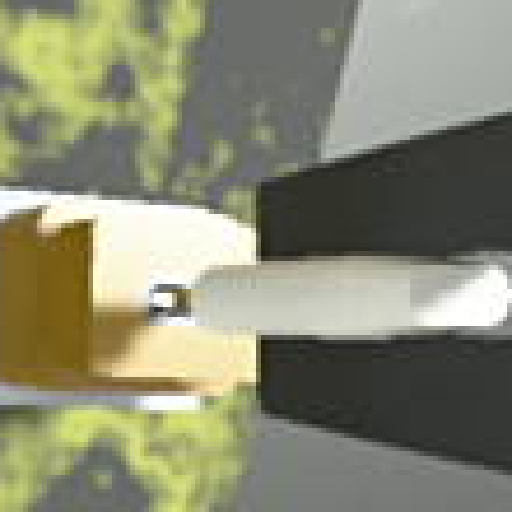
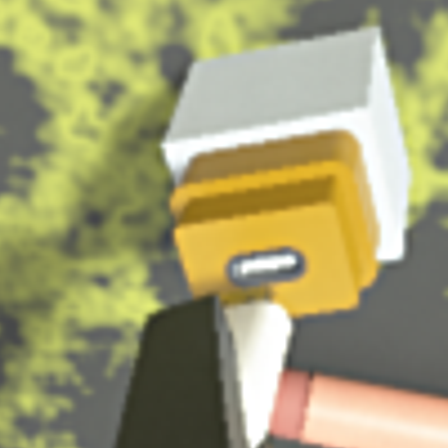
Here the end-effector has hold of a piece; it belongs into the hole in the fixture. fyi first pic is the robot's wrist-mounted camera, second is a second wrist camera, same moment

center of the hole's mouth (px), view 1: [185, 300]
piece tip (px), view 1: [206, 299]
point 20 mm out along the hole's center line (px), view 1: [313, 297]
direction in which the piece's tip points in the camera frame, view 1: [-0.42, -0.01, 0.91]
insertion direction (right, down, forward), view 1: [-0.43, 0.00, 0.90]
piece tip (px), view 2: [244, 296]
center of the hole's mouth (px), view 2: [266, 267]
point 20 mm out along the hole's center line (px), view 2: [243, 353]
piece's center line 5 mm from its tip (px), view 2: [237, 318]
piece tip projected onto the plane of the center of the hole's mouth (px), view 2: [251, 270]
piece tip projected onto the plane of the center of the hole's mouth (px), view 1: [168, 300]
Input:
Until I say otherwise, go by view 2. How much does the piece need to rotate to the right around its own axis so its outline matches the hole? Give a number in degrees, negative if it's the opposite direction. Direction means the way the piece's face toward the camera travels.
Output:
4
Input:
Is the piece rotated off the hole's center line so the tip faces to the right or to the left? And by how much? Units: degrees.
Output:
1° right
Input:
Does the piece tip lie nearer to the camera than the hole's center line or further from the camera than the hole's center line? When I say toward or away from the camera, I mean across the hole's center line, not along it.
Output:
further
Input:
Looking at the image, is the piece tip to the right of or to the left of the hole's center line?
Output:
left
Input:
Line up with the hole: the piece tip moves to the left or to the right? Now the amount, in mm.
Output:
2 mm right
